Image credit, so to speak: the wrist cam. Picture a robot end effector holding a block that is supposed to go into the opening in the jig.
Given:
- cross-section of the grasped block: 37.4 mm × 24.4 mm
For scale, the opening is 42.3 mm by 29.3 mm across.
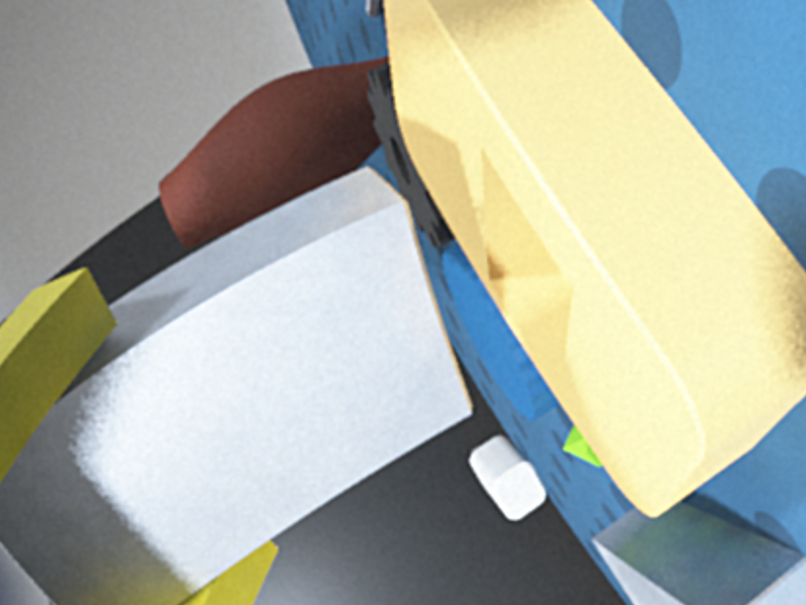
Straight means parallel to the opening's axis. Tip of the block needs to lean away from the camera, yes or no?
No
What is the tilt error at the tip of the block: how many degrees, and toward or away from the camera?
2.4° away from the camera
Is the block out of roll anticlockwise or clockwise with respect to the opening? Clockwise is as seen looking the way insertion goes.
anticlockwise
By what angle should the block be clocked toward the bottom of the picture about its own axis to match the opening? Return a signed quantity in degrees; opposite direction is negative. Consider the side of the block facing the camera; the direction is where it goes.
34.7
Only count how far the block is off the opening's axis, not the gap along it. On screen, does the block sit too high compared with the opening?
Yes
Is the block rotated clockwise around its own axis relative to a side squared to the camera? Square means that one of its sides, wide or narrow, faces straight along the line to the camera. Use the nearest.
yes
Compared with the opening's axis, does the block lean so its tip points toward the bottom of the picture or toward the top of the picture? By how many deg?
down, 4.1°
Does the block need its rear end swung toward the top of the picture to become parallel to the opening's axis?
no
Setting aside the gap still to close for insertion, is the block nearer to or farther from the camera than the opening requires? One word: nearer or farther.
nearer
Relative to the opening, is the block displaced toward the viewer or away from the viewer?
Toward the viewer
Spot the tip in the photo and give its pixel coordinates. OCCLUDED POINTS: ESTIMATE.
(418, 286)
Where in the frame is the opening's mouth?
(522, 283)
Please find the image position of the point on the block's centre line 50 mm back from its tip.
(154, 441)
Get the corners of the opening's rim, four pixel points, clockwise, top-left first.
(481, 146), (573, 288), (562, 394), (489, 280)
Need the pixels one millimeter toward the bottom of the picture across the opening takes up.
5.7
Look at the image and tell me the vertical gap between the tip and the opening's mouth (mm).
16.6 mm
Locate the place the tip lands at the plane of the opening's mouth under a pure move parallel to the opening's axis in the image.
(505, 238)
